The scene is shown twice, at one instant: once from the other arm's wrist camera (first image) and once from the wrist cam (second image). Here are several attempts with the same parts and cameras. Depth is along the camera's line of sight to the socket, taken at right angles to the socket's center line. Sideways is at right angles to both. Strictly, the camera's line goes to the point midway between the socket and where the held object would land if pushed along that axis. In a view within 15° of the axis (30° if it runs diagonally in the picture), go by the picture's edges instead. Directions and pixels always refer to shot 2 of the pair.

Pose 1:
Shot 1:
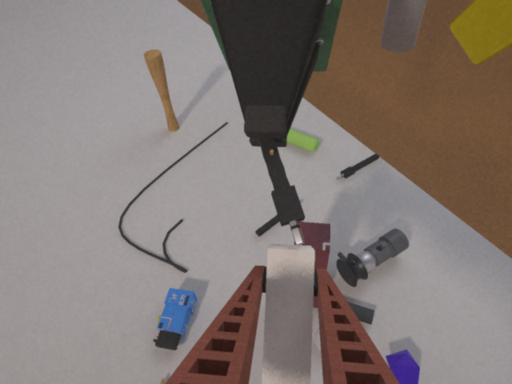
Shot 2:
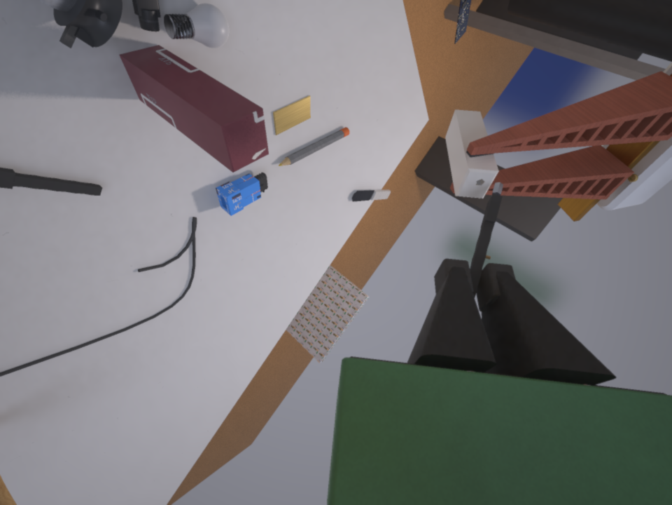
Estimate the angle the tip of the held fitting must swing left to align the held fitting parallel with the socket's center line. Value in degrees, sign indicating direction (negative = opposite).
23
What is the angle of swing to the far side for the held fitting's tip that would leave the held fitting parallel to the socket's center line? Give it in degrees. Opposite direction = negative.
9
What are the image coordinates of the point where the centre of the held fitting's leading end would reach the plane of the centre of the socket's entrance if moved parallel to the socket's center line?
[498, 181]
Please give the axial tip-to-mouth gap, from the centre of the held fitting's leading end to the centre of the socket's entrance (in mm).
1.6

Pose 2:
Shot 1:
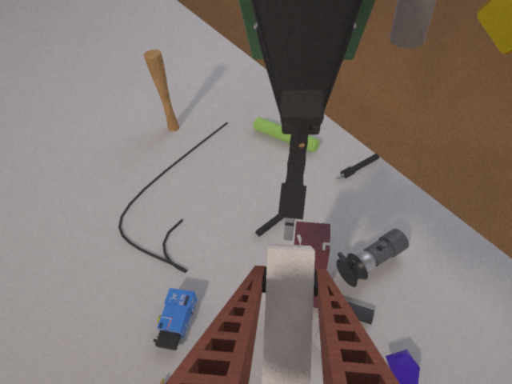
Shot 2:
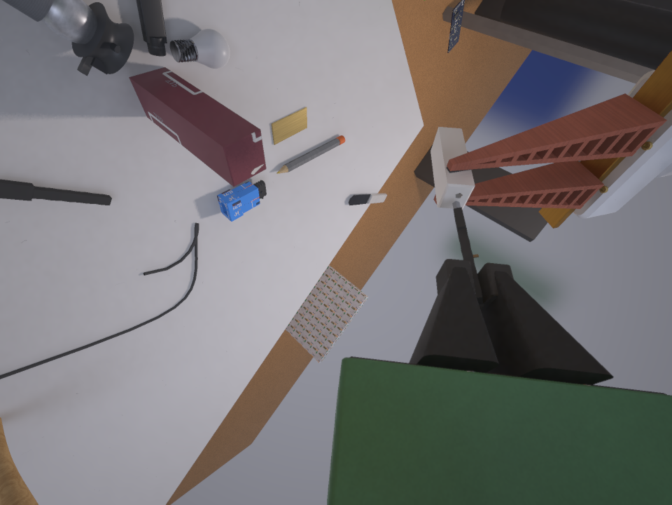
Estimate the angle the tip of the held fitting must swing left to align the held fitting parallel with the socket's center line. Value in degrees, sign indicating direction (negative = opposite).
-2
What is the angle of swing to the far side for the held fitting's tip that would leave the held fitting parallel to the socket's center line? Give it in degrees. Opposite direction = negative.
-4
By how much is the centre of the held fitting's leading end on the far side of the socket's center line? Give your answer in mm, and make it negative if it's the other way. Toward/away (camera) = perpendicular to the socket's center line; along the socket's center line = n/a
2.9
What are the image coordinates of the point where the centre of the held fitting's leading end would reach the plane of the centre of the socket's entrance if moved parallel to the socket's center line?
[455, 200]
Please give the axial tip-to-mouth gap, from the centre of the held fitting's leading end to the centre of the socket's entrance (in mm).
2.3

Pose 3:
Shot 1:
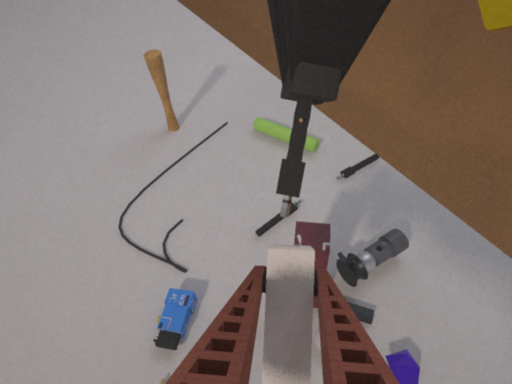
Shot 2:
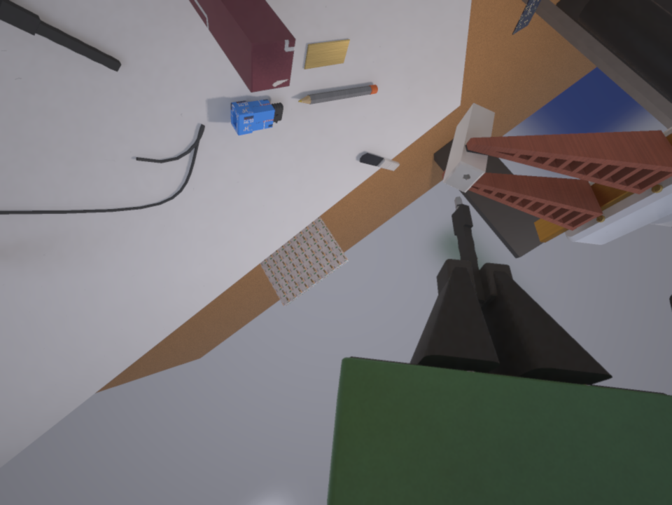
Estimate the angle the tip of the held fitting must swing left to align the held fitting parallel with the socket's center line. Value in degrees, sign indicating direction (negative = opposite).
-15
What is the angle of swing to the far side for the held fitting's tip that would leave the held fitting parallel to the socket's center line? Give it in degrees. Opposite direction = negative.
-2
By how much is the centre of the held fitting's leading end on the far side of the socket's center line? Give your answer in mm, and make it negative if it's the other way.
5.2
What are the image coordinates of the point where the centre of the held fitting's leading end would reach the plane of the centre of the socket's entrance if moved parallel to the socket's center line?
[461, 183]
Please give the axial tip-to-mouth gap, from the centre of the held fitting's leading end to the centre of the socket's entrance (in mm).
12.1

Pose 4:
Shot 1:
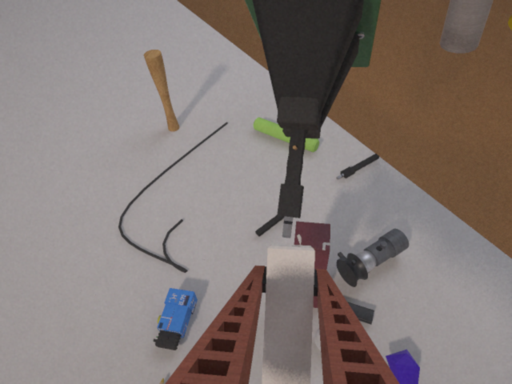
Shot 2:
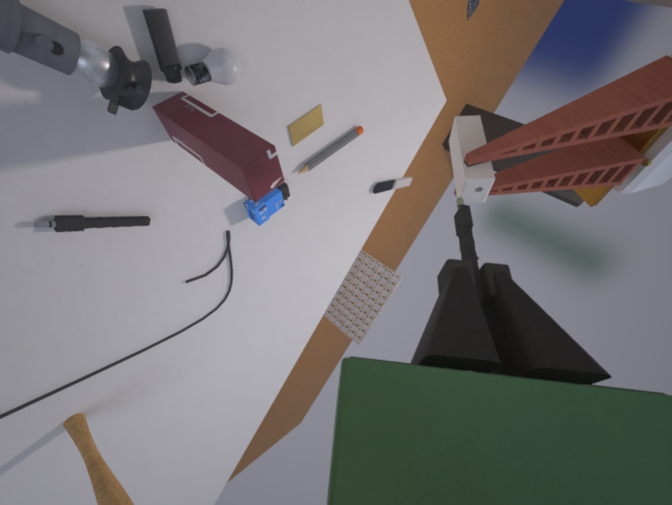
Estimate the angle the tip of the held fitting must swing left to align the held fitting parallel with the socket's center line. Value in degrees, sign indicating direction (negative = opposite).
-1
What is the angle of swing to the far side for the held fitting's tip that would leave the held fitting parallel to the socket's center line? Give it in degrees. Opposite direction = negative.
-5
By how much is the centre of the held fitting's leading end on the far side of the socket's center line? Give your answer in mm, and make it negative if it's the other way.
1.0
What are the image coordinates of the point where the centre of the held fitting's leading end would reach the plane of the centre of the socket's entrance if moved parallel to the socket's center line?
[459, 195]
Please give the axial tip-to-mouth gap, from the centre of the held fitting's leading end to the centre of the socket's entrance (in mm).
2.9

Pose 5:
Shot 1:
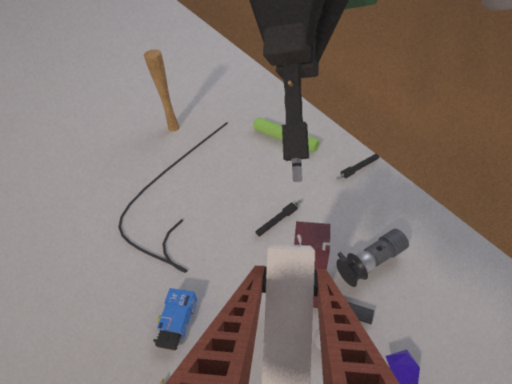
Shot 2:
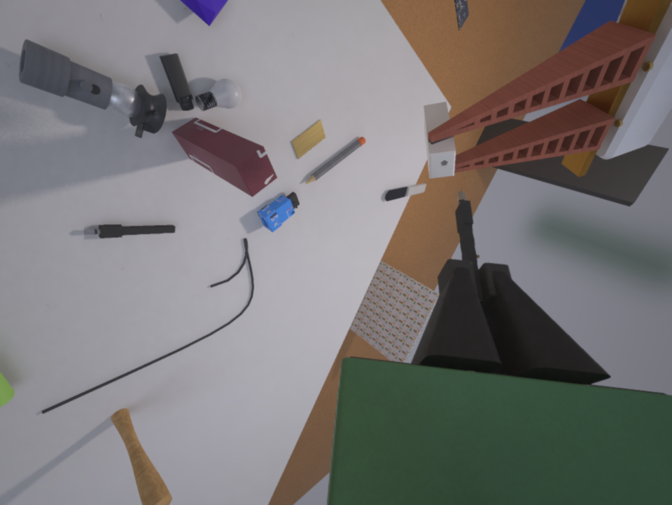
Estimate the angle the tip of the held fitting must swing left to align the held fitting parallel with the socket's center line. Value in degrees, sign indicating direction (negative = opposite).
2
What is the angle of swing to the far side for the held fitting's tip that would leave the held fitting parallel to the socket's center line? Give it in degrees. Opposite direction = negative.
5
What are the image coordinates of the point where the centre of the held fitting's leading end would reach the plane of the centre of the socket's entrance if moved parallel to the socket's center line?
[455, 162]
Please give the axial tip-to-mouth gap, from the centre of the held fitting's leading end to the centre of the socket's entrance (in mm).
26.3

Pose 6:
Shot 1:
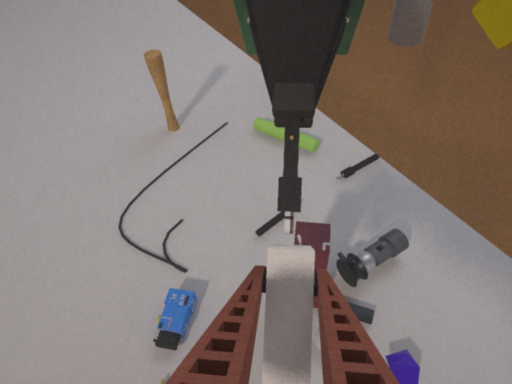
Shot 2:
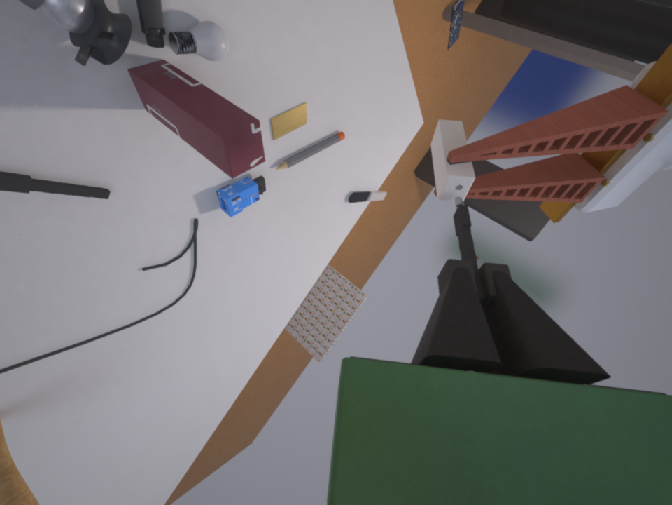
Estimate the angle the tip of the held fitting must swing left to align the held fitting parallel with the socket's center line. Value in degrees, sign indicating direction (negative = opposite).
0
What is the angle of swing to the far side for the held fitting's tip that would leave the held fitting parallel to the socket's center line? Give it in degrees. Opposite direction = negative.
0
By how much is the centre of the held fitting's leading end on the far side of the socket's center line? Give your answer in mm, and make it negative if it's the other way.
3.2
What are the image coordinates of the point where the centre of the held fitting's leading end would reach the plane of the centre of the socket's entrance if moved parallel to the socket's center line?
[456, 192]
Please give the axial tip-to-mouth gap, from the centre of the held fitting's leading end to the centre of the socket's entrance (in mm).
4.9
